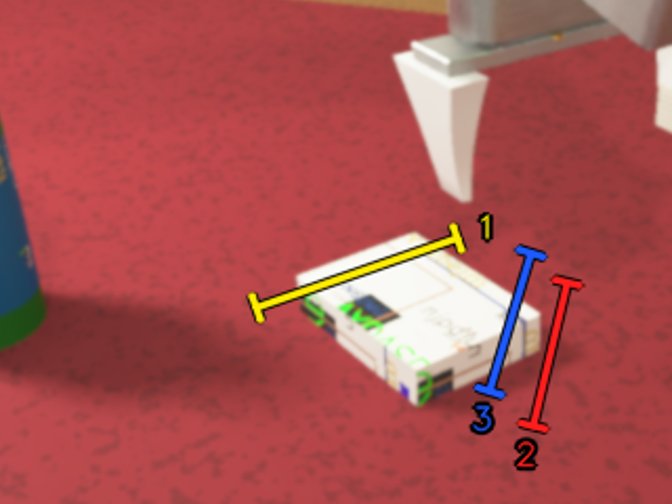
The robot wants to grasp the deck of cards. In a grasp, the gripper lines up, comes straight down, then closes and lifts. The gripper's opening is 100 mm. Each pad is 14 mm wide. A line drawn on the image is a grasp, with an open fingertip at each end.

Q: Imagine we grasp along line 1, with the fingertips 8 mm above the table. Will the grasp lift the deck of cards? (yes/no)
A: yes
